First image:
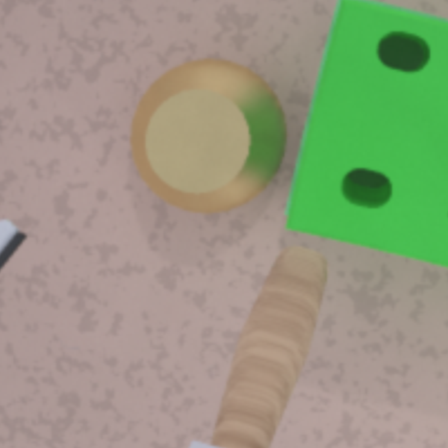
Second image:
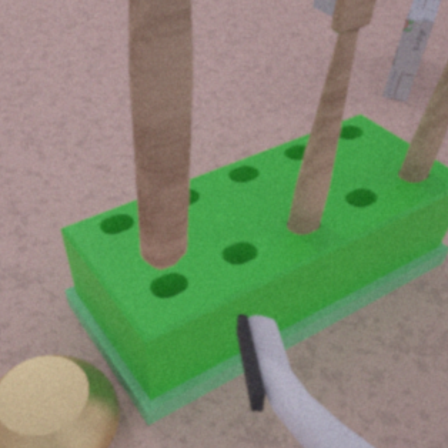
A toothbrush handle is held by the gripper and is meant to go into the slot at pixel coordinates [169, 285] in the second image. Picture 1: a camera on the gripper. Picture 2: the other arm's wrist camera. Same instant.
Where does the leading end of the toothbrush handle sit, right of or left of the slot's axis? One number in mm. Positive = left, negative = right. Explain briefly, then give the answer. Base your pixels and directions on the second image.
Leading end at (164, 260), slot at (169, 285)
Gap along the axis ≈ 29.6 mm
Pushed straight in, it lands at (166, 328)
Its miss has a component of 3.8 px left
Scale that way ≈ 3.03 px/mm
Offset = 3.8 / 3.03 = 1.3 mm
Answer: +1.3

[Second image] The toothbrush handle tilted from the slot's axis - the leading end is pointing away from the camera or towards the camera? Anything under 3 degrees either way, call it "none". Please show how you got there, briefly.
Leading end at (164, 260)
50 mm back along its center line: (161, 76)
If it were straight, that would be at (156, 72)
The difference has a component of 4.5 px towards the camera
At about 2.42 px/mm, that's 4.5 / 2.42 = 1.9 mm
Its tail end leans asin(1.9 / 50) = 2° that way, so its leading end points away from the camera
Answer: none

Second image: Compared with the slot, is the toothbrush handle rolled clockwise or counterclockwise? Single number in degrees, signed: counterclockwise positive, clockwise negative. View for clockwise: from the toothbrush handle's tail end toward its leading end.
-4

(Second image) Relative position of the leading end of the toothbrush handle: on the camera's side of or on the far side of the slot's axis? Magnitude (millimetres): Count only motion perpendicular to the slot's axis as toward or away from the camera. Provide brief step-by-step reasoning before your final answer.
Leading end at (164, 260), slot at (169, 285)
Gap along the axis ≈ 29.6 mm
Pushed straight in, it lands at (166, 328)
Its miss has a component of 43.6 px towards the camera
Scale that way ≈ 2.27 px/mm
Offset = 43.6 / 2.27 = 19.2 mm
Answer: Camera's side, 19.2 mm
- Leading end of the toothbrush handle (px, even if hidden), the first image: (303, 262)
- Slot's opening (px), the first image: (366, 188)
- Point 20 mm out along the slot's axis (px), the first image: (364, 201)
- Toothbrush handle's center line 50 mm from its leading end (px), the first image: (274, 343)
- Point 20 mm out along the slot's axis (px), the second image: (167, 240)
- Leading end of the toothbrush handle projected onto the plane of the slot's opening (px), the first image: (314, 235)
